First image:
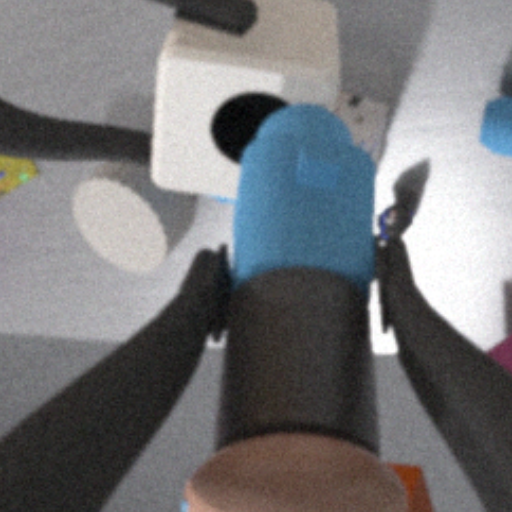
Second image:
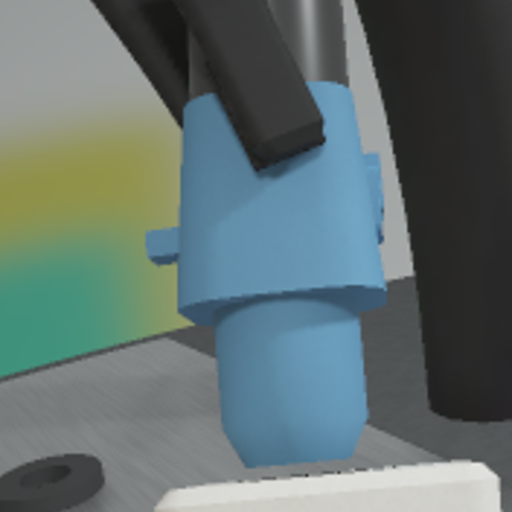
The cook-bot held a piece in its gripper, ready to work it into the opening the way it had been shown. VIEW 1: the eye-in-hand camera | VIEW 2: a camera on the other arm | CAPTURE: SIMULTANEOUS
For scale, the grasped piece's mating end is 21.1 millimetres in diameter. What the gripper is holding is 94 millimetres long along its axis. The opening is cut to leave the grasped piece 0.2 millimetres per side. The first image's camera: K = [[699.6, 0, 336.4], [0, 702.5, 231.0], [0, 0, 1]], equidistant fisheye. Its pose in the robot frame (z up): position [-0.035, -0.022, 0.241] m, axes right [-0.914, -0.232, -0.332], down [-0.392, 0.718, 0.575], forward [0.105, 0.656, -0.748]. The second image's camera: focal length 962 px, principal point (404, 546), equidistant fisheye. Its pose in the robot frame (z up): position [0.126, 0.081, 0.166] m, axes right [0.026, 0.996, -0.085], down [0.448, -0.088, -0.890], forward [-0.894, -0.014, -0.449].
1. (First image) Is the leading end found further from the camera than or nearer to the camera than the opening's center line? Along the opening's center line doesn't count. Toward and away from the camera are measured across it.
Nearer
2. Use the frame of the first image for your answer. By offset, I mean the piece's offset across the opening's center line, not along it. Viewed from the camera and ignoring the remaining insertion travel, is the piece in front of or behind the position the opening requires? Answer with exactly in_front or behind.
in_front
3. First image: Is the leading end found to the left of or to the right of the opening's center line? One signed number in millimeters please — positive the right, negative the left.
+11
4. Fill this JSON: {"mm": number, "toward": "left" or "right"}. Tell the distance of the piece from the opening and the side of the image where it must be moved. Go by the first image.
{"mm": 11, "toward": "left"}
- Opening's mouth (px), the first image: (256, 131)
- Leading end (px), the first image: (305, 131)
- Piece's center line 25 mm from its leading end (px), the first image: (302, 205)
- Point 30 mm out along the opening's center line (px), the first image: (246, 221)
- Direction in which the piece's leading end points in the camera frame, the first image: [-0.02, -0.68, 0.74]
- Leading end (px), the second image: (298, 463)
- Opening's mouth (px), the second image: (316, 474)
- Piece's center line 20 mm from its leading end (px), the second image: (286, 326)
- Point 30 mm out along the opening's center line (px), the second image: (297, 253)
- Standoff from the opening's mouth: 2 mm
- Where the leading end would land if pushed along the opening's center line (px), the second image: (299, 475)
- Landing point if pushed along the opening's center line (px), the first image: (305, 127)
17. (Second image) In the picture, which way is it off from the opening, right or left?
left
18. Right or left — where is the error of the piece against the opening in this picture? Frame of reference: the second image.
Left
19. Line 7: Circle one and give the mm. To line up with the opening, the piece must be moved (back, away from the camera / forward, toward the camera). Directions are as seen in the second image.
Forward, toward the camera, 11 mm
